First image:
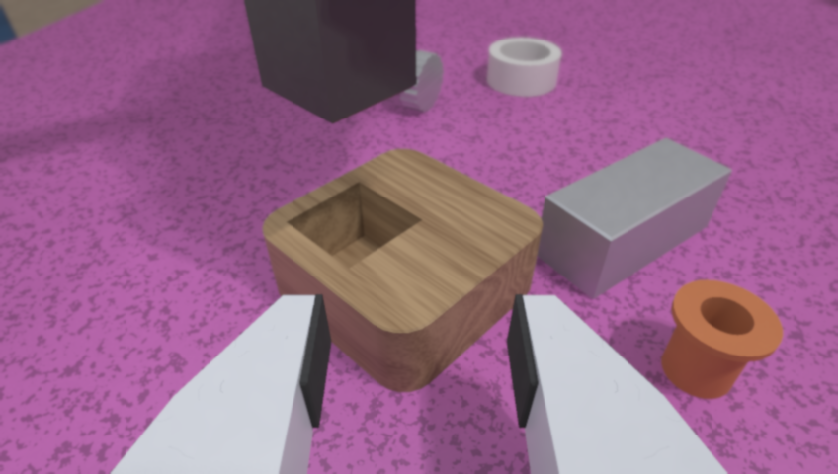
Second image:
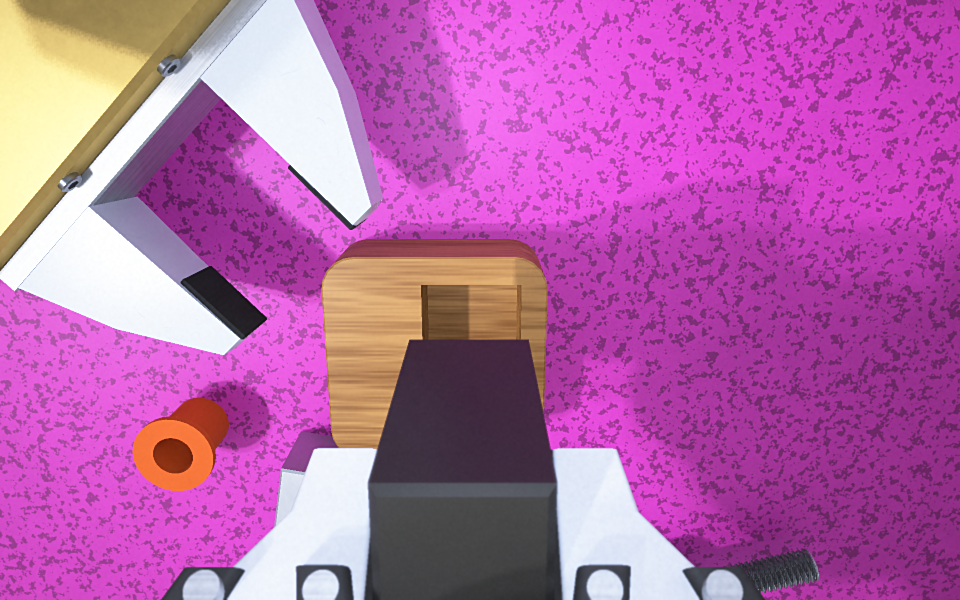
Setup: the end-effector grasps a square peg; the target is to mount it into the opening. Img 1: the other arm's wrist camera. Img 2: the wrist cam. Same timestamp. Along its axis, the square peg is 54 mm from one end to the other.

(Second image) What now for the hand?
It's lined up and straight, so guide it straight in.
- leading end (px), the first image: (339, 90)
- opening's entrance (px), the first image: (354, 220)
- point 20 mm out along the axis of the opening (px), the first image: (347, 155)
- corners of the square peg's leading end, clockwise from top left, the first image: (270, 91), (345, 62), (409, 89), (332, 124)
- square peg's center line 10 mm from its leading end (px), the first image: (334, 44)
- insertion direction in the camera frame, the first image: [0.01, 0.76, 0.65]
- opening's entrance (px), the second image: (471, 332)
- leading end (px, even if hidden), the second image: (469, 391)
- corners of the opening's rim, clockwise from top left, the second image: (420, 284), (521, 284), (520, 378), (423, 378)
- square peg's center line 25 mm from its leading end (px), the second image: (467, 453)
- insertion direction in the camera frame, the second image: [0.00, -0.28, 0.96]
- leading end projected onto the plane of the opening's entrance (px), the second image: (471, 332)
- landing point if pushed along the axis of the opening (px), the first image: (354, 220)
